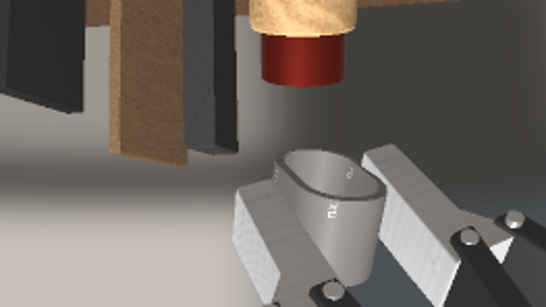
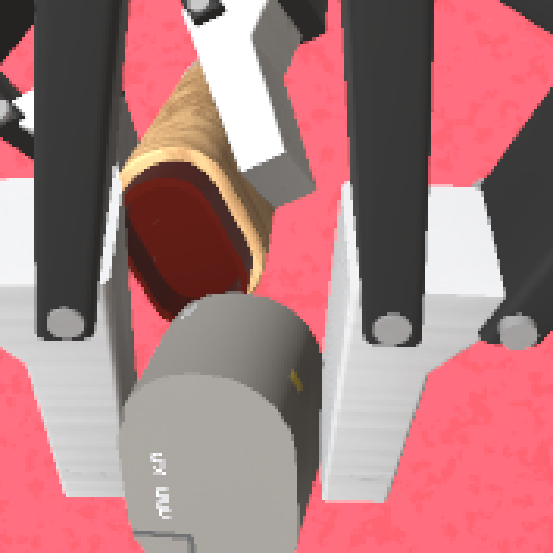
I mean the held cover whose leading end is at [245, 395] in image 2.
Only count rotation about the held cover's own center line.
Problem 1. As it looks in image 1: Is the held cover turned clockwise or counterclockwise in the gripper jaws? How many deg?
Clockwise, 5°

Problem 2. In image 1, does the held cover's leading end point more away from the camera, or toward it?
Toward
